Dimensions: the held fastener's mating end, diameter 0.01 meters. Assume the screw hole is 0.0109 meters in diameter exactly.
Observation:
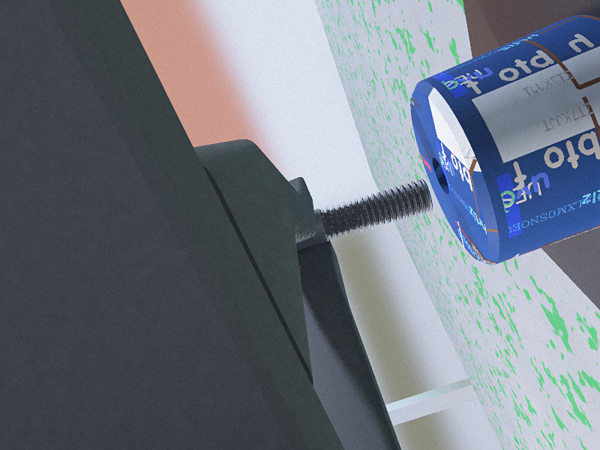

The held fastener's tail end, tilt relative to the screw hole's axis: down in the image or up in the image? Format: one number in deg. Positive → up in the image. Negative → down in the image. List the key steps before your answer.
Tip at (427, 195)
20 mm back along its center line: (355, 215)
If it were straight, that would be at (357, 222)
The difference has a component of 6.9 px up in the image
At about 3.61 px/mm, that's 6.9 / 3.61 = 1.9 mm
Its tail end leans asin(1.9 / 20) = 5° that way, so its tip points down in the image
Answer: 5
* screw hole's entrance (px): (440, 176)
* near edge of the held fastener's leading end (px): (430, 194)

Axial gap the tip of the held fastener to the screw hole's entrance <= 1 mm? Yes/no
no
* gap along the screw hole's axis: 5.2 mm
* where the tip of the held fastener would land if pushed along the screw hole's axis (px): (445, 188)
